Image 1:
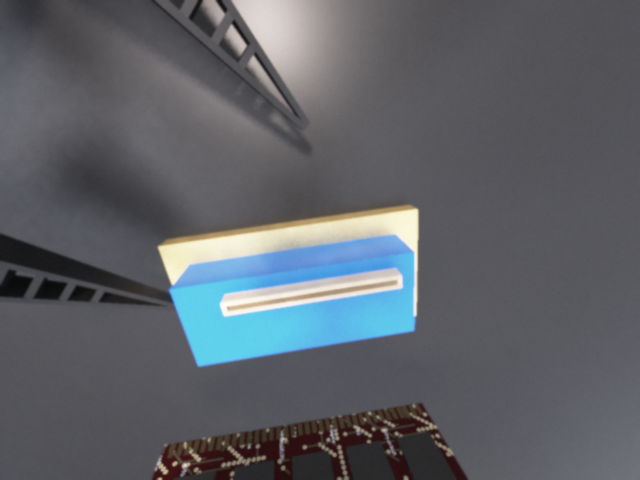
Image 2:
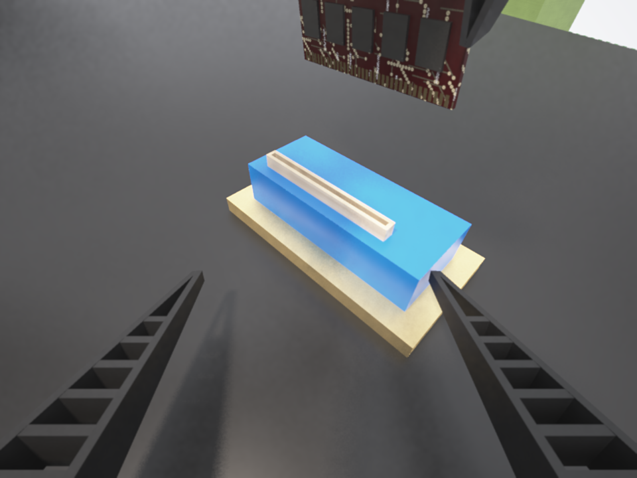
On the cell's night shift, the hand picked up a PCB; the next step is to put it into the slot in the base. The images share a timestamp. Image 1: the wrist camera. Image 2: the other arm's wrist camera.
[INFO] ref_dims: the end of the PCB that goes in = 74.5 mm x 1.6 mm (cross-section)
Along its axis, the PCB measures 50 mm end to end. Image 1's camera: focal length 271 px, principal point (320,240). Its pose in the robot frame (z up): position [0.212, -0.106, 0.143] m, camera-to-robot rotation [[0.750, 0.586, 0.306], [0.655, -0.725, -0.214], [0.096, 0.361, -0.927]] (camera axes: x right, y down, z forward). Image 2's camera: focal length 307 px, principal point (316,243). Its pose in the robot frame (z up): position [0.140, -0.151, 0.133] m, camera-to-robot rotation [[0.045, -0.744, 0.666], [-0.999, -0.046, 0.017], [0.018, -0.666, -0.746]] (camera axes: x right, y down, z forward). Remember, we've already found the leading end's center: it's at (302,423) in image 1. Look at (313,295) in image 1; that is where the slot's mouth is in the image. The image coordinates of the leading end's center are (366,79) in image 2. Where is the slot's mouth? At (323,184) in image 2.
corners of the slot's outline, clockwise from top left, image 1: (226,306), (397,279), (397,285), (228,311)
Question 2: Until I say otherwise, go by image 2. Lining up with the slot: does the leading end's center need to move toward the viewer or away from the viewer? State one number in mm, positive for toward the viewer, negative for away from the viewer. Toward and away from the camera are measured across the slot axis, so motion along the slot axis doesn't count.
4
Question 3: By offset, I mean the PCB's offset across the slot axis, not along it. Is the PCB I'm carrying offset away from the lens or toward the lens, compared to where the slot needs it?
It's offset away from the lens.
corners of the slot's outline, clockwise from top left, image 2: (271,155), (275,153), (388,222), (384,225)
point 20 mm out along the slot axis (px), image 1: (317,325)
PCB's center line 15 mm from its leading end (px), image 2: (367,33)
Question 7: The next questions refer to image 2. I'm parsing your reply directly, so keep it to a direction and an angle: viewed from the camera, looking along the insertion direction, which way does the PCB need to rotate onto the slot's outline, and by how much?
counterclockwise 6°
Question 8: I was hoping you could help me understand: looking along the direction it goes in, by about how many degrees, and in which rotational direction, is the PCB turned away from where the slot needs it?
6° clockwise
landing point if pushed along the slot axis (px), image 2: (353,181)
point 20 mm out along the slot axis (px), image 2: (325,147)
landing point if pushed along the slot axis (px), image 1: (298,321)
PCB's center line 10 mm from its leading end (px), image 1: (305,459)
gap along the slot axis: 47 mm
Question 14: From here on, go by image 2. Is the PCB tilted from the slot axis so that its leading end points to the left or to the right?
right
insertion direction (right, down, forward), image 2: [-0.02, 0.67, 0.75]
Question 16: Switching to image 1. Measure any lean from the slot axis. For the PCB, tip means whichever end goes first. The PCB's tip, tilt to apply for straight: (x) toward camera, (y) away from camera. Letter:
x
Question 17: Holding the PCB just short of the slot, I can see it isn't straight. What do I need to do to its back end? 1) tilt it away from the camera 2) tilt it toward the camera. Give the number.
1
